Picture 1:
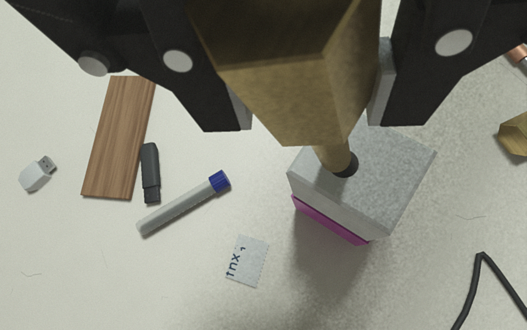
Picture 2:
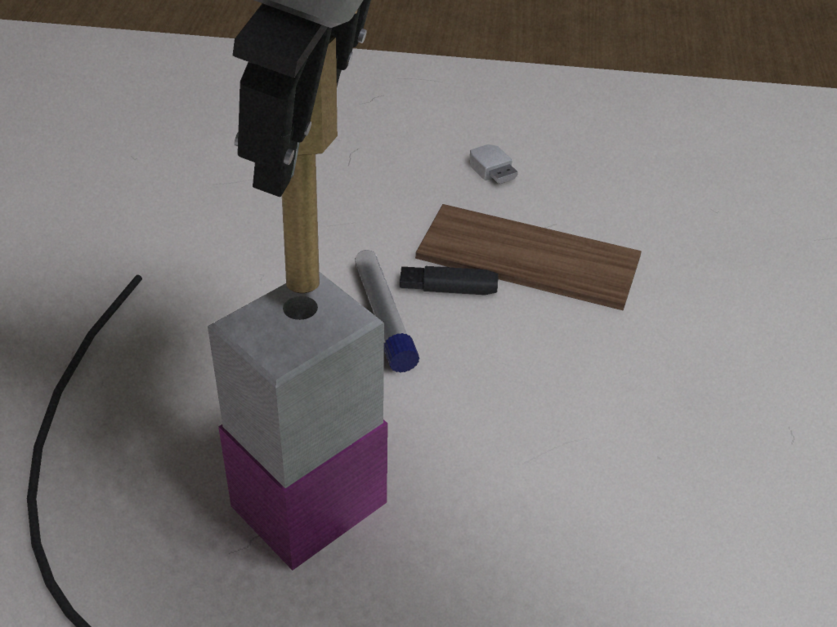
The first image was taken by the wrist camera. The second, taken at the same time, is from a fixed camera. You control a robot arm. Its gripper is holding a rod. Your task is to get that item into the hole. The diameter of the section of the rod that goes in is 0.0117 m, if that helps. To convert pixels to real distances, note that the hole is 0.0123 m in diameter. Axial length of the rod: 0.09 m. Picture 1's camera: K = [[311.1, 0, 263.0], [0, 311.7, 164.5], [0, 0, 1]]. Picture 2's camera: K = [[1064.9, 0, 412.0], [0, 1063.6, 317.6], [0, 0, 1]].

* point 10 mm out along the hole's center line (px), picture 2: [298, 286]
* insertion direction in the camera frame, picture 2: [-0.02, 0.72, 0.69]
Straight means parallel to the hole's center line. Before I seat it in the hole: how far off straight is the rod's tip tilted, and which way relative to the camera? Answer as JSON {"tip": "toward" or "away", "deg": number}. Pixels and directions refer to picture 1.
{"tip": "away", "deg": 5}
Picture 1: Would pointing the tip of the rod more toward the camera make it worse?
No
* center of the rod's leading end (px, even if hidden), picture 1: [335, 158]
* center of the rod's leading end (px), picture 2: [302, 285]
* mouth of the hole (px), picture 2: [300, 307]
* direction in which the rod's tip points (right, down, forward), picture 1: [0.30, 0.22, 0.93]
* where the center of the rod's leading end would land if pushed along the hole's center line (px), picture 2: [303, 301]
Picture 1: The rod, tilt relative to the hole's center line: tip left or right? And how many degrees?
8° right
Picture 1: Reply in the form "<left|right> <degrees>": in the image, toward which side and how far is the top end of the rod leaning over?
left 8
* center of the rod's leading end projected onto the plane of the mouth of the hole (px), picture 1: [334, 163]
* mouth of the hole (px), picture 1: [343, 163]
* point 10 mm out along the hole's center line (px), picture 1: [345, 156]
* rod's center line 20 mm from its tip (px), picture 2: [300, 236]
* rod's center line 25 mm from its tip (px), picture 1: [328, 138]
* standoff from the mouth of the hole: 7.4 mm
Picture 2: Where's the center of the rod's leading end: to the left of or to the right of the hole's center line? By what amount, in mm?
1.4 mm right
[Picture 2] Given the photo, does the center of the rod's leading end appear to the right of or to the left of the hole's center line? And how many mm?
1.4 mm right
